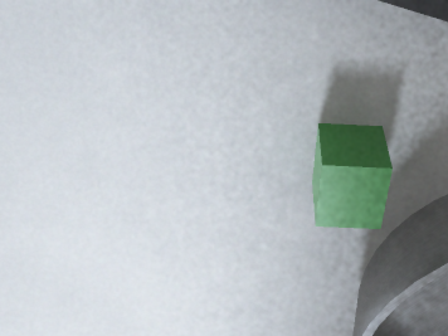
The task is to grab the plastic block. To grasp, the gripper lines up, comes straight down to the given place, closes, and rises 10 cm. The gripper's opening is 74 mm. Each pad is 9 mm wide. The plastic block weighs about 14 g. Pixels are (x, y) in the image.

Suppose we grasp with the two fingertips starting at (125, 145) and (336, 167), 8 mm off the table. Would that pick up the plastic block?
No
